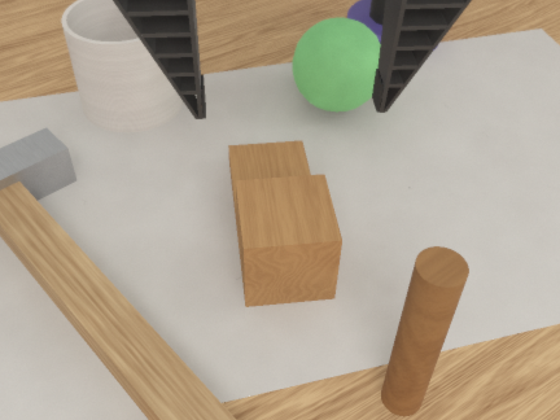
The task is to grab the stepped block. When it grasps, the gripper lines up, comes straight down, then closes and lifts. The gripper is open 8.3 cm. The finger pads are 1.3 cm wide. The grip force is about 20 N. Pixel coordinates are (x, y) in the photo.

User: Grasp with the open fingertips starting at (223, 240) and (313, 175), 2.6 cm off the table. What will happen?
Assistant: It slips out of the fingers as they lift.
